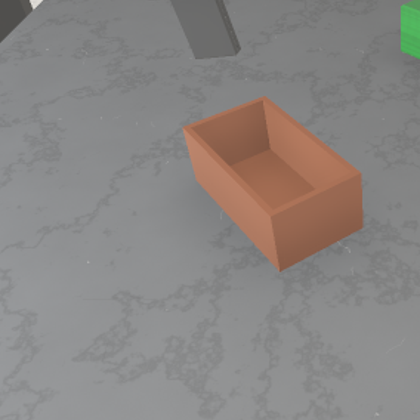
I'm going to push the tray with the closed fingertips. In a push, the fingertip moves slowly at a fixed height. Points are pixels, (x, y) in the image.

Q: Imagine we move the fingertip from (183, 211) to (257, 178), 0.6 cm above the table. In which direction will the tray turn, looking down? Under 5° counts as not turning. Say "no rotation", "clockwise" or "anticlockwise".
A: clockwise
